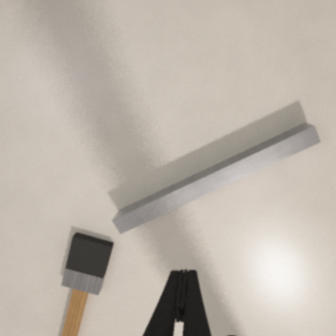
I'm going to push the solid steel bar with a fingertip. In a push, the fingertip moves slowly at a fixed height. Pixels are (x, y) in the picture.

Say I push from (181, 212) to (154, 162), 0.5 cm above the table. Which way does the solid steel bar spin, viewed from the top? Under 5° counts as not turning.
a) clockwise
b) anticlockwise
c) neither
a
